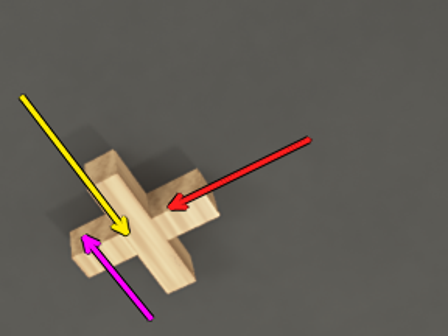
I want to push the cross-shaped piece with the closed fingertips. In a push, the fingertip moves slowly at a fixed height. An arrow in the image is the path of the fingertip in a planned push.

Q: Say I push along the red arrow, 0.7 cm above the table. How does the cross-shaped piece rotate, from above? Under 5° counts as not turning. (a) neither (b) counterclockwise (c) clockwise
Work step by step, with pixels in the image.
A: The push goes from [308, 139] to [171, 206].
In the image, it goes mostly left.
The center of mass is at [141, 224].
The push's line passes through the center of mass.
Pushing left, through the center of mass, slides it with almost no turn.
Answer: a
